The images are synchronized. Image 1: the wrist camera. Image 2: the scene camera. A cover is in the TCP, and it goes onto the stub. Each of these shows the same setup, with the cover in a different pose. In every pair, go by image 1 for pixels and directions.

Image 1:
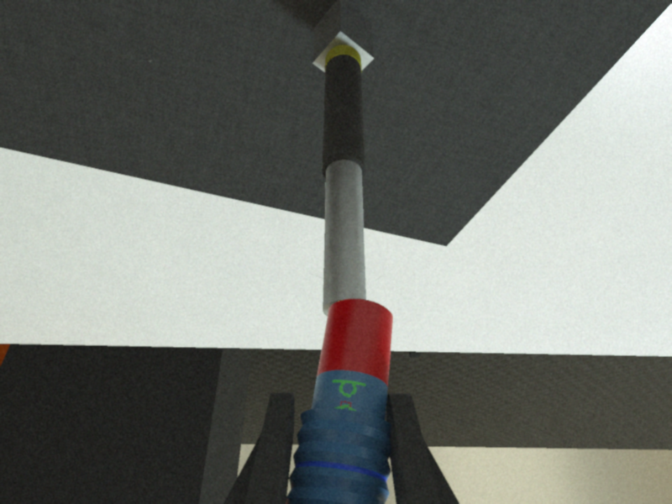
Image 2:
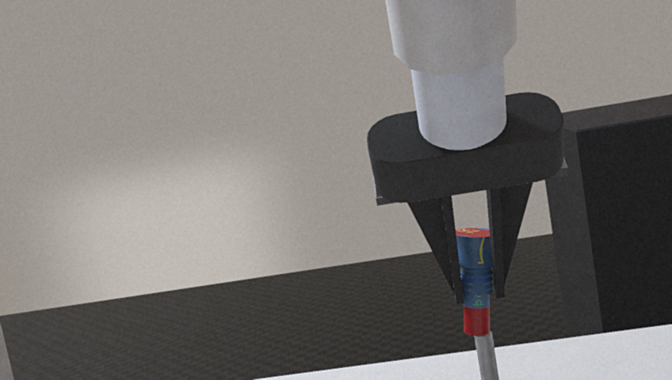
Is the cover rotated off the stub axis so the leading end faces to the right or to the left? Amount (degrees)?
8 degrees right
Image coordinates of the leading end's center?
[360, 314]
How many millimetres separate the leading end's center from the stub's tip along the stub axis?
3.1 mm

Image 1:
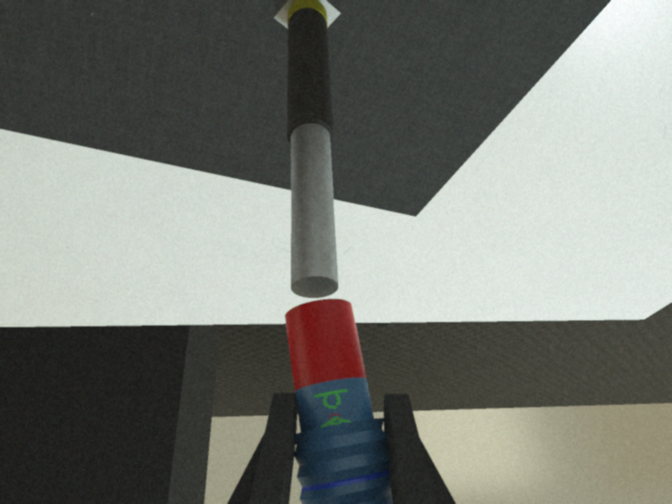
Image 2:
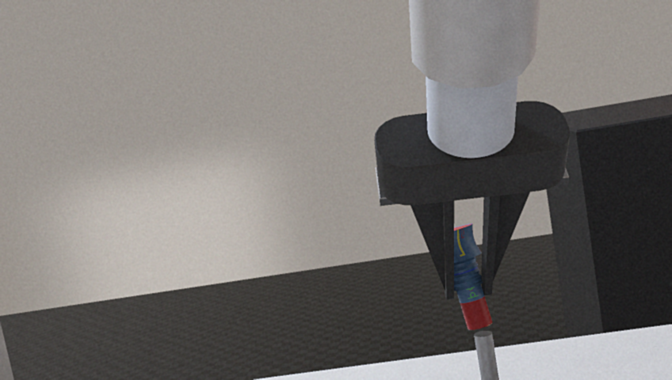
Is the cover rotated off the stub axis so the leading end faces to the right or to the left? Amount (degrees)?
7 degrees left
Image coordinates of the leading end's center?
[318, 309]
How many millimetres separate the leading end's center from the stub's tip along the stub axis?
4.4 mm
